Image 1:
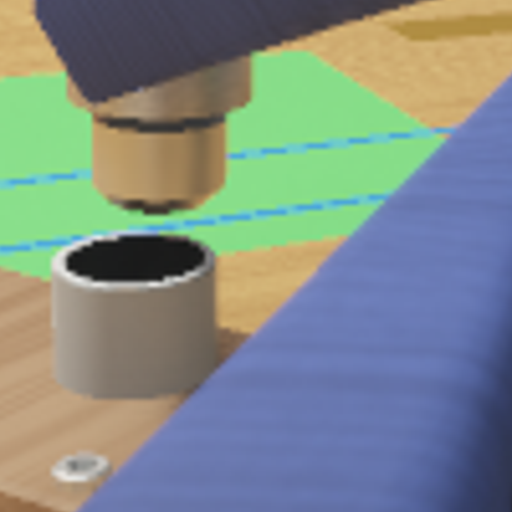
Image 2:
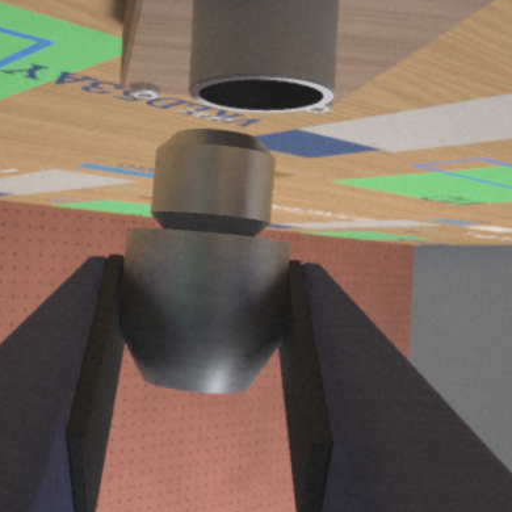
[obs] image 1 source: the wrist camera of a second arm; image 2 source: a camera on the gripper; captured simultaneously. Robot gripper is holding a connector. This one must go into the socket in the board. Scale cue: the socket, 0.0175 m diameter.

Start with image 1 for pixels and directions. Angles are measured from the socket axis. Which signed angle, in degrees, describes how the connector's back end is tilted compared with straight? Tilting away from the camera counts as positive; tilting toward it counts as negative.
+2°

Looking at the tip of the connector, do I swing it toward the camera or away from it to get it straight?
Away

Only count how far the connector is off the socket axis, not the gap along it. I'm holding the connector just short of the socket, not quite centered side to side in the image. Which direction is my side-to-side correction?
Leftward.

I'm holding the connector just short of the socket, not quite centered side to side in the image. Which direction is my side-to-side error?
Rightward.

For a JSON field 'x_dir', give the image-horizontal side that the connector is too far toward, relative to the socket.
right

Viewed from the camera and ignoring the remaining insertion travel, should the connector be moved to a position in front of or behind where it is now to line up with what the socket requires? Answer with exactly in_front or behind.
in_front
